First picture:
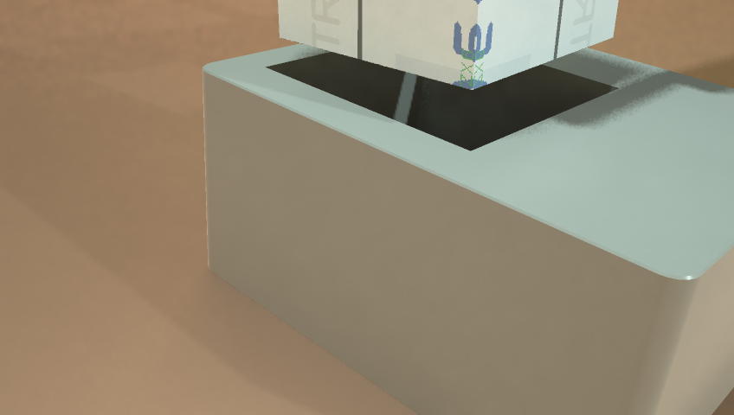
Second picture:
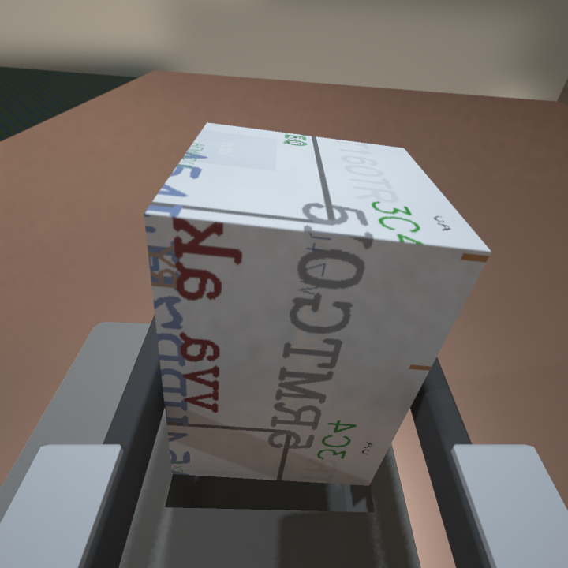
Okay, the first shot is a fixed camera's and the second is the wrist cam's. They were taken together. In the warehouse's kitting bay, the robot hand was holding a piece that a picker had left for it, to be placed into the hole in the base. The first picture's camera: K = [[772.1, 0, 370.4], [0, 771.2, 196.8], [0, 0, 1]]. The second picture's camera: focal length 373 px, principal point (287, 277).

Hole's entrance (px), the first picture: (444, 77)
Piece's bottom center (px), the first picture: (447, 37)
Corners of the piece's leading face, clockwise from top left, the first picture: (279, 37), (430, 2), (613, 38), (472, 90)
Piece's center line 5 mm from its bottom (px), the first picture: (448, 18)
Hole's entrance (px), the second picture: (273, 415)
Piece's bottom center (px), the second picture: (274, 396)
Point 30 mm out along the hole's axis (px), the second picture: (277, 364)
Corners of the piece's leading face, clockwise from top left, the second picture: (206, 332), (344, 344), (369, 485), (172, 474)
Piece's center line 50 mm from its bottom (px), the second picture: (293, 289)
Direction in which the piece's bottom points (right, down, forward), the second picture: [-0.12, 0.80, 0.58]
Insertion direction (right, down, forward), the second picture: [-0.06, 0.80, 0.60]
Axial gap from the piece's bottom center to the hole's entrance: 10.7 mm
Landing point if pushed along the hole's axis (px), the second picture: (273, 413)
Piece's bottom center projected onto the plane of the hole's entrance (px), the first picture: (442, 78)
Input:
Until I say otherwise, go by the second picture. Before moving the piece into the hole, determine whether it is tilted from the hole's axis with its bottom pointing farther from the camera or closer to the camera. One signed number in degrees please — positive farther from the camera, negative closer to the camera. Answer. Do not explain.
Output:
-1.5
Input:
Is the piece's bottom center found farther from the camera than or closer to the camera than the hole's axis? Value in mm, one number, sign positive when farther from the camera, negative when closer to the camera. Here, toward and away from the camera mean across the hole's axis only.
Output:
0.8
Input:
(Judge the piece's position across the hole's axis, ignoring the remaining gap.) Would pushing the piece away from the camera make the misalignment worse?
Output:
Yes
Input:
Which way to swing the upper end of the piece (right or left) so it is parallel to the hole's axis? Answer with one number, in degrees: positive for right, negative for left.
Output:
-3.7
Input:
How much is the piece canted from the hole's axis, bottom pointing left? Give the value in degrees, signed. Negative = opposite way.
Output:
3.7
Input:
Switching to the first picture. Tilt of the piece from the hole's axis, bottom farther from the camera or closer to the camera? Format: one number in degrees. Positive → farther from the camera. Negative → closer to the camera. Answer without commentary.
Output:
-1.1
